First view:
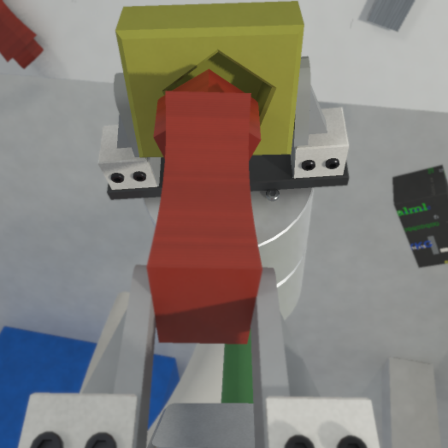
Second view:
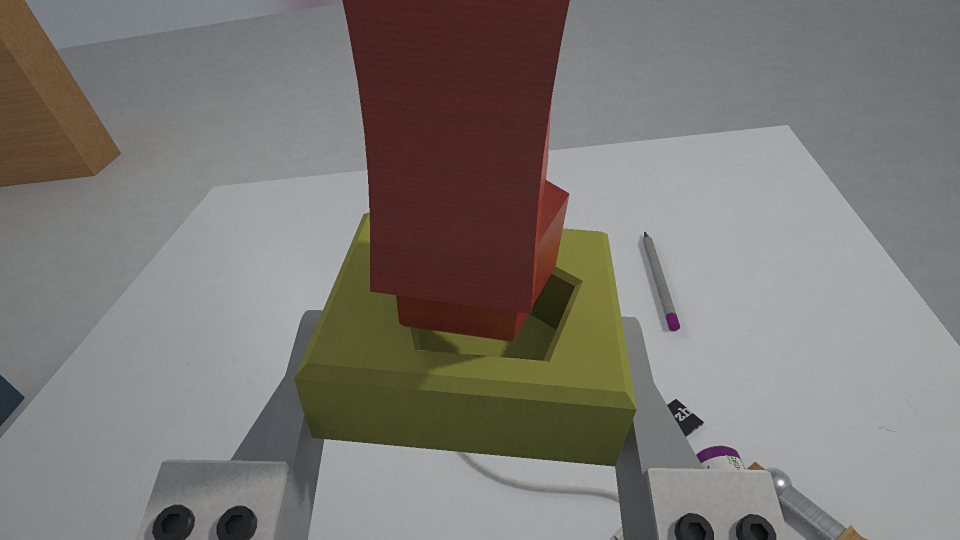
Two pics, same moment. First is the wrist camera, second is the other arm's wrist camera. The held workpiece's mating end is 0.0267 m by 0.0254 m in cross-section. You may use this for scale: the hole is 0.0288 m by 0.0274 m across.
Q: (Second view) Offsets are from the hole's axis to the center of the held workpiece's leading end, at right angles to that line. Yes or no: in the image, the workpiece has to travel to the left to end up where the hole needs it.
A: No

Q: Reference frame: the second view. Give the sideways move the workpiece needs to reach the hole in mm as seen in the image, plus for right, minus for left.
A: +3.2 mm

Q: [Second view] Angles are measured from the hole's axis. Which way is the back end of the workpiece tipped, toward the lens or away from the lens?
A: Toward the lens

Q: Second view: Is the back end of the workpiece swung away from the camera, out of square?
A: No

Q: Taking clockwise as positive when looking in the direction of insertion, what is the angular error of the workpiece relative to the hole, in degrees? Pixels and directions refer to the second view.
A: 3.7°

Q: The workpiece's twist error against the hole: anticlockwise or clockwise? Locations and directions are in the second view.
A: The twist error is clockwise.
